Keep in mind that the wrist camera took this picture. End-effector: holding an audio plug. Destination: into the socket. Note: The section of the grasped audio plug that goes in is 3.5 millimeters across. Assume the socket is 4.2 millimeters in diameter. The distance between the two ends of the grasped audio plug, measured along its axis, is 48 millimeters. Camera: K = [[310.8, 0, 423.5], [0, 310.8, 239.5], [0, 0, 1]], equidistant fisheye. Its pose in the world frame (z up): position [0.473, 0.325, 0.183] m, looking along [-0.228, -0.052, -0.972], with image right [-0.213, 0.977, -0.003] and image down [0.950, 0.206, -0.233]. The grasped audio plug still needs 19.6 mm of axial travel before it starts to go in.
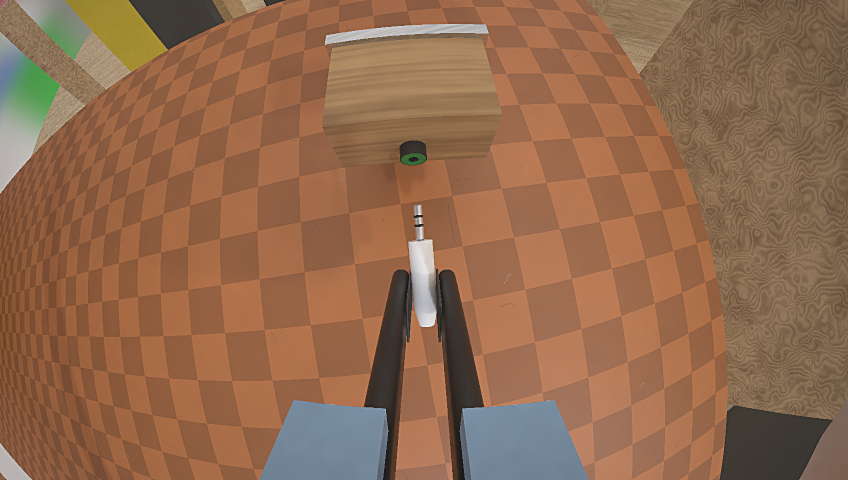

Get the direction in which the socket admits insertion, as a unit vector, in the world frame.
[-0.96, -0.28, 0.00]
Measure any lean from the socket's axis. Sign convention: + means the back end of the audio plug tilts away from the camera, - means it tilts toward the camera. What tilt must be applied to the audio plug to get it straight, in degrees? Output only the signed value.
-17
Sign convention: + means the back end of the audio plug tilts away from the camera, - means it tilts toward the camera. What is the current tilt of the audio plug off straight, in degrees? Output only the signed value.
+17
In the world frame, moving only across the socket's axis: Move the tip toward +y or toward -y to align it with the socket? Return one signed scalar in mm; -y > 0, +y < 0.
0
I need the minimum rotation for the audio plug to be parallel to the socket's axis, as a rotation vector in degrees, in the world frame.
[5, -17, -1]
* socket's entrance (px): [413, 159]
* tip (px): [417, 204]
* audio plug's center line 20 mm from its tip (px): [421, 255]
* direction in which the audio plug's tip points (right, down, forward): [-0.08, -0.99, -0.07]
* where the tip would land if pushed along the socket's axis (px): [414, 159]
